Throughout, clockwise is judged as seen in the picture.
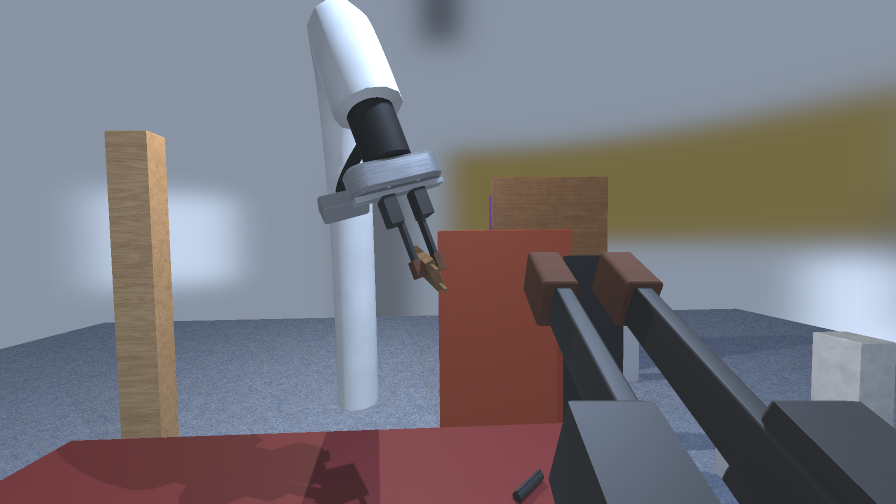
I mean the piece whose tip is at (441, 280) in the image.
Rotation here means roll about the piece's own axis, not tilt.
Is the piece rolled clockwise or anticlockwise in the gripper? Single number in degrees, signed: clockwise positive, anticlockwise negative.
-14.6
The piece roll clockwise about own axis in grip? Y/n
no
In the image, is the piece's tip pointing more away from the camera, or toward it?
toward
